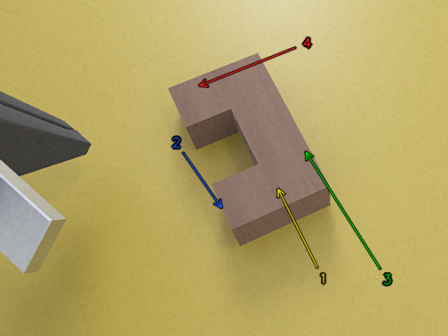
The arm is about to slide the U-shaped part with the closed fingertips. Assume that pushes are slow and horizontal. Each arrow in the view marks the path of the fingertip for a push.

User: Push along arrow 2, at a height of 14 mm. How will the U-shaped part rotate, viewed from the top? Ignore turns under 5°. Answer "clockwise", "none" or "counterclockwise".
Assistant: counterclockwise
